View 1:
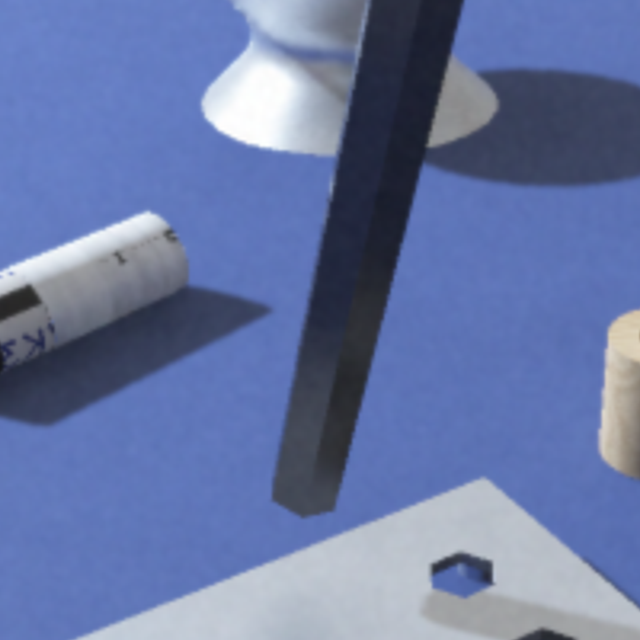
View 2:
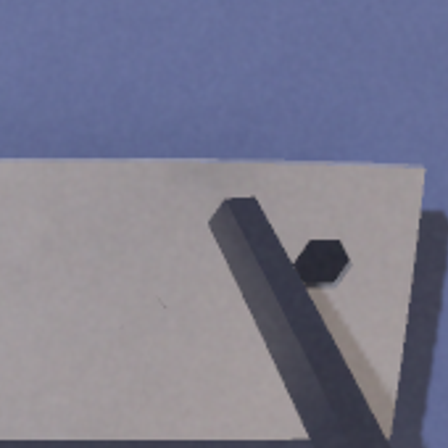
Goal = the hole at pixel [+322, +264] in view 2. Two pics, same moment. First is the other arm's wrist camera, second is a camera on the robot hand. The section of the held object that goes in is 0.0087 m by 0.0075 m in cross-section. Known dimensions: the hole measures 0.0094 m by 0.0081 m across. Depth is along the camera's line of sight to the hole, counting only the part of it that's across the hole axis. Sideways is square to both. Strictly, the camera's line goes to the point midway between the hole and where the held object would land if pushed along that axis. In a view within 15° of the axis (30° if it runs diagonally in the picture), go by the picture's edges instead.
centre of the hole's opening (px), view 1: (462, 574)
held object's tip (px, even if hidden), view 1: (302, 496)
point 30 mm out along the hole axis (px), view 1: (457, 365)
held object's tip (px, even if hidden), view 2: (236, 218)
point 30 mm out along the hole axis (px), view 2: (363, 354)
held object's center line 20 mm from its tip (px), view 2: (281, 305)
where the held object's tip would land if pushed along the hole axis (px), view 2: (227, 191)
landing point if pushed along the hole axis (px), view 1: (313, 569)

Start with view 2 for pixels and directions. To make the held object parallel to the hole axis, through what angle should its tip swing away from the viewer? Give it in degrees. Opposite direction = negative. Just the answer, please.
16

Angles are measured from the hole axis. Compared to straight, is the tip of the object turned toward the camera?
Yes

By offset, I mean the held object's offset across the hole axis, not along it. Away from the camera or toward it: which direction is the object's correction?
Away from the camera.

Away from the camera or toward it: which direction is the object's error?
Toward the camera.

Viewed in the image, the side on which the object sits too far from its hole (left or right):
Left

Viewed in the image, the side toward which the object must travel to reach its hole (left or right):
Right

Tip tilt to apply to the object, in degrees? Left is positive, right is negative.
-5°

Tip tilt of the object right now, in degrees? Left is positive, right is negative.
+5°
